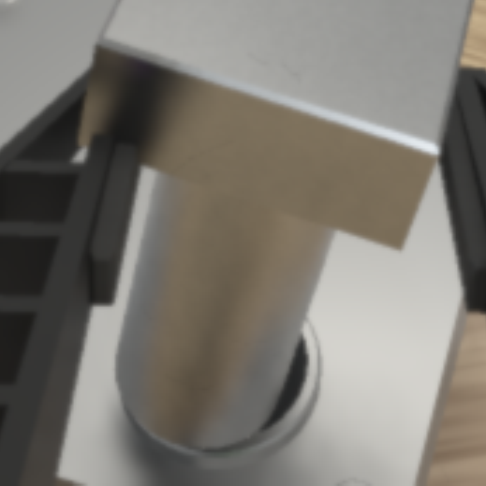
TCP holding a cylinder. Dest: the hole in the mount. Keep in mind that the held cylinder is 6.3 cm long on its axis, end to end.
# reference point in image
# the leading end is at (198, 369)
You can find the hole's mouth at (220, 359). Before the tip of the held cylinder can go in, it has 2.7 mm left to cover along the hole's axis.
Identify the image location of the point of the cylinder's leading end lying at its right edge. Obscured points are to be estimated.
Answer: (281, 373)
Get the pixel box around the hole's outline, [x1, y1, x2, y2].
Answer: [131, 283, 307, 442]
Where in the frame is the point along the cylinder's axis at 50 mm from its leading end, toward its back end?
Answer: (281, 74)
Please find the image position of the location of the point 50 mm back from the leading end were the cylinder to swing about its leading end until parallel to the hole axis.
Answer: (191, 75)
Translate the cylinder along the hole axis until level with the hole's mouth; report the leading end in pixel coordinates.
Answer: (199, 382)
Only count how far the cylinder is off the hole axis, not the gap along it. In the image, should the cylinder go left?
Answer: No
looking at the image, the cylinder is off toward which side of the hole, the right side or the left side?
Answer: the left side
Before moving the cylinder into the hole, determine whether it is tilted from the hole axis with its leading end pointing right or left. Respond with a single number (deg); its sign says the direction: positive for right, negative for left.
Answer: -10
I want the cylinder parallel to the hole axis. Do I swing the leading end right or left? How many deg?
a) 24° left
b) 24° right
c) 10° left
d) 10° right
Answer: d
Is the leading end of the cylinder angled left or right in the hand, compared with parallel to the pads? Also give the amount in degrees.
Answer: left, 10°
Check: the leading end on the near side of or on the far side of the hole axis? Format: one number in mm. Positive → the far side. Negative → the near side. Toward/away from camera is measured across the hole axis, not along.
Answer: -2.7
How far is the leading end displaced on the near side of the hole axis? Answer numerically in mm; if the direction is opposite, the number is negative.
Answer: 2.7
